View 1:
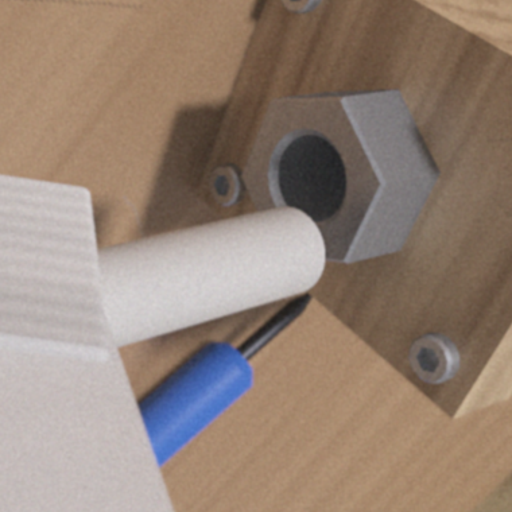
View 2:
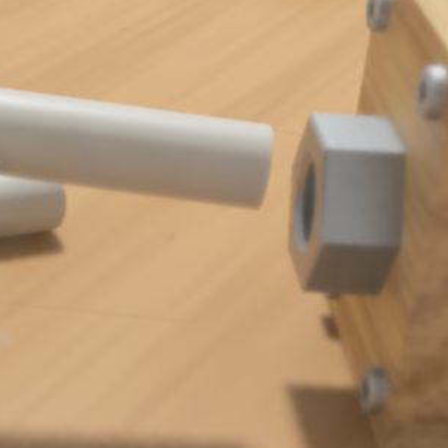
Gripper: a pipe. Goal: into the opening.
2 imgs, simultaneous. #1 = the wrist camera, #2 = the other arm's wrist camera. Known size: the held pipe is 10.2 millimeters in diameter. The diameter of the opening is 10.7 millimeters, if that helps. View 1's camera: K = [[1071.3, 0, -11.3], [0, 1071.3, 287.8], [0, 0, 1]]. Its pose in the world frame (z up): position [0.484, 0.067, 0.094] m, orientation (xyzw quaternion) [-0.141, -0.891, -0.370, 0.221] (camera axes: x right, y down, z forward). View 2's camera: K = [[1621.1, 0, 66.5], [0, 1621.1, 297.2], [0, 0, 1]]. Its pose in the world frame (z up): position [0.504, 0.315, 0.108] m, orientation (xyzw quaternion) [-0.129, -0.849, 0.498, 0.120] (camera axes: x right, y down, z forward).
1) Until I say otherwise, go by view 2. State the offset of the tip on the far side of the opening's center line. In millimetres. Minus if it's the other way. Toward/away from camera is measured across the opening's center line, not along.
-6.9
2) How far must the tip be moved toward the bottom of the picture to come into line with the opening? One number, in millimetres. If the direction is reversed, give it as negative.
3.8
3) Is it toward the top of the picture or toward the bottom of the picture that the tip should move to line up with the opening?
down
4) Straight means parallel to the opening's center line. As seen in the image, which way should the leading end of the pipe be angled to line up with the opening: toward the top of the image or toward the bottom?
top
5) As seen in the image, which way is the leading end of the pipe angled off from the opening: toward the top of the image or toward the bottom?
bottom
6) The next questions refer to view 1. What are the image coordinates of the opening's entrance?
(306, 179)
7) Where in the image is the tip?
(288, 250)
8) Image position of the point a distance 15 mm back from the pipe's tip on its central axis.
(198, 273)
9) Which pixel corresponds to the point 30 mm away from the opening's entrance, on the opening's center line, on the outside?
(109, 216)
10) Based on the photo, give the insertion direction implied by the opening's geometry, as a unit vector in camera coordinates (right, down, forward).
[0.85, -0.18, 0.50]
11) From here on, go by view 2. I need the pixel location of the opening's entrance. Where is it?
(304, 201)
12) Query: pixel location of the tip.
(263, 167)
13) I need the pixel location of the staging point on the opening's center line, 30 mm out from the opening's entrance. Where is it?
(65, 188)
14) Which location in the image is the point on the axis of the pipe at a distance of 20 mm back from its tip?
(98, 145)
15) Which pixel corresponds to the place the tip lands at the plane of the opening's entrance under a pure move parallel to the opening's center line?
(318, 171)
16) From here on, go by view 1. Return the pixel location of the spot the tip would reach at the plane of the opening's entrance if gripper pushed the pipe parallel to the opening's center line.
(328, 241)
